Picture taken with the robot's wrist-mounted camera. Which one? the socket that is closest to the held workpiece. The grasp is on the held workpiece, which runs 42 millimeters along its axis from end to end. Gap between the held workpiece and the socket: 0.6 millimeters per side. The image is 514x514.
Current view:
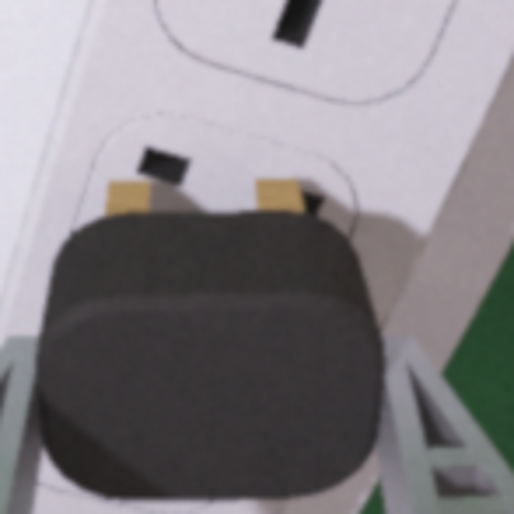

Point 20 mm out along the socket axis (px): (213, 309)
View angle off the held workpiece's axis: 30°
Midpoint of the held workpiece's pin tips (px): (202, 243)
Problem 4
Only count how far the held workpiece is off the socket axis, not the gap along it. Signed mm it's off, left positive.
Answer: 1.4 mm
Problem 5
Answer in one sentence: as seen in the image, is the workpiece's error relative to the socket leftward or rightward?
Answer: Its error is leftward.
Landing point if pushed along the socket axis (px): (202, 227)
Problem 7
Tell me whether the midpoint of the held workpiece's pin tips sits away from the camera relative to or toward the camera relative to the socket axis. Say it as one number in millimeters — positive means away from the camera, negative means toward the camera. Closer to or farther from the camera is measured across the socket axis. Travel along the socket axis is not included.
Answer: -1.3
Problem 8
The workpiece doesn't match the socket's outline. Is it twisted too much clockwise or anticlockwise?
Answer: anticlockwise
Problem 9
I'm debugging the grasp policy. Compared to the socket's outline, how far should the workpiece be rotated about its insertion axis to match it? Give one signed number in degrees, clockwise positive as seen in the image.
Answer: 18°
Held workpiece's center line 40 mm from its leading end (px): (210, 403)
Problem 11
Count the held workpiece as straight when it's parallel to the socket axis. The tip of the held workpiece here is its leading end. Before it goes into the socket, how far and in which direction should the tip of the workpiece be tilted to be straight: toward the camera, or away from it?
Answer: 3° toward the camera
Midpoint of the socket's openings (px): (211, 234)
